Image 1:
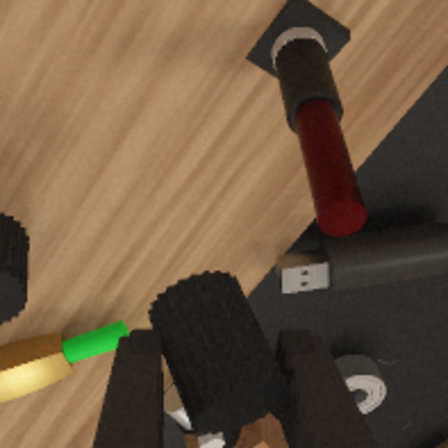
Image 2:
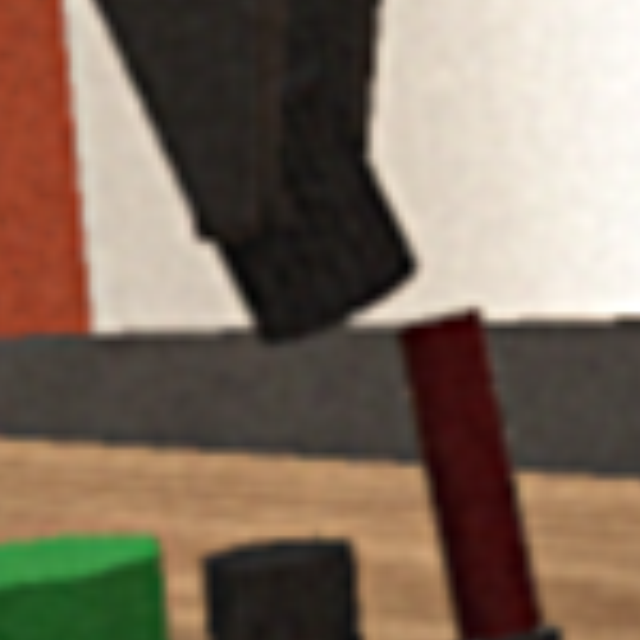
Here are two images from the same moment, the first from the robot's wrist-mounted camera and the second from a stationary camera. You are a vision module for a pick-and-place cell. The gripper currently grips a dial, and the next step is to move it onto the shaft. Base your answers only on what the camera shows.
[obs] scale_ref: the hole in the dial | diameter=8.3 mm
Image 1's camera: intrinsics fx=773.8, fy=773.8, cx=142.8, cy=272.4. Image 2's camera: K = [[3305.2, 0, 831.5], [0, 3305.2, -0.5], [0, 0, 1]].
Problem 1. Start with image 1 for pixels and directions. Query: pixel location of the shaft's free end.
(342, 218)
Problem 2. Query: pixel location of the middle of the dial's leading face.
(193, 300)
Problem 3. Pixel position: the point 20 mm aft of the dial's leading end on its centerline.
(236, 398)
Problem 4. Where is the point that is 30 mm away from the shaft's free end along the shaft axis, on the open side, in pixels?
(380, 363)
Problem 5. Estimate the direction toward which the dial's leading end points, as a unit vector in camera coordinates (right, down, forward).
[-0.32, -0.78, 0.53]
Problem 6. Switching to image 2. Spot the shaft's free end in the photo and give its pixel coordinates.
(437, 315)
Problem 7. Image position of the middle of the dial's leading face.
(340, 303)
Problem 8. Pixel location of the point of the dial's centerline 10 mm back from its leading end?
(297, 213)
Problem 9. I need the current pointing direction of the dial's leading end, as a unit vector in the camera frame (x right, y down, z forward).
[0.39, 0.89, 0.21]
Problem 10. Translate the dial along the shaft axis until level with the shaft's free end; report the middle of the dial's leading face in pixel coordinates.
(348, 339)
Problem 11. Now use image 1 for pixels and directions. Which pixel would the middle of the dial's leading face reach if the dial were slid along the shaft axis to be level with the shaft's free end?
(192, 285)
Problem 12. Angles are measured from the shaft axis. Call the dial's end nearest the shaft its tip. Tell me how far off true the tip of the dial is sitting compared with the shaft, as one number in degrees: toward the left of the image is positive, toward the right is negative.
16°
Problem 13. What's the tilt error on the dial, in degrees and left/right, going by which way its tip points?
16° left
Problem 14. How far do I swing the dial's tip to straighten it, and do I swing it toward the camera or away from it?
13°, away from the camera
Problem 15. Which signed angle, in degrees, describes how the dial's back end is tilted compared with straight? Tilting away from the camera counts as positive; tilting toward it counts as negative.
+13°
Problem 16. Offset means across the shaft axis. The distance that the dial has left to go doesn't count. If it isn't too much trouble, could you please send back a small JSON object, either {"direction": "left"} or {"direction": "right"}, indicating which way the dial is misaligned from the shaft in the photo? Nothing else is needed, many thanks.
{"direction": "left"}
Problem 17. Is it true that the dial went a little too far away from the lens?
Yes
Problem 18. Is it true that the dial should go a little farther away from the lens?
No
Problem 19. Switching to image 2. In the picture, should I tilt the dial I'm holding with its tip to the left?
Yes
